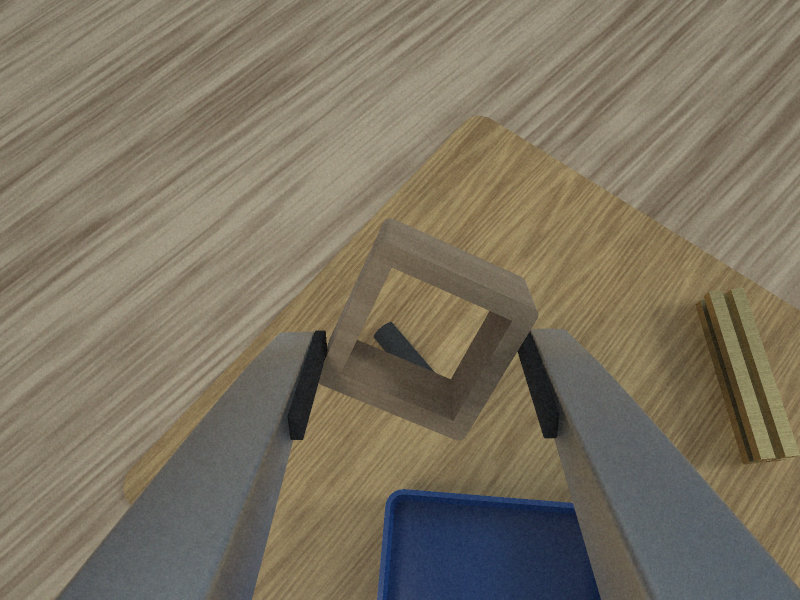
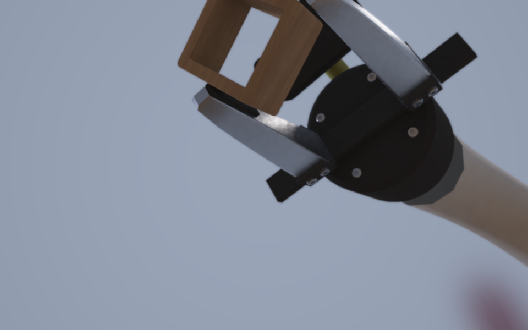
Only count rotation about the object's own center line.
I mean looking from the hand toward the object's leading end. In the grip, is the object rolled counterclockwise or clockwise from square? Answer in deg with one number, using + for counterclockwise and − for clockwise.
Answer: -26.0
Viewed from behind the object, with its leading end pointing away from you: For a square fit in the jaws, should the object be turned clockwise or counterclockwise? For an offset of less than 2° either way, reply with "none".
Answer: counterclockwise
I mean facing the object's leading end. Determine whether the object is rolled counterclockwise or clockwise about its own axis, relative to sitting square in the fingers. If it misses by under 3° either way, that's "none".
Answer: counterclockwise
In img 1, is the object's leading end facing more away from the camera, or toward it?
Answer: away
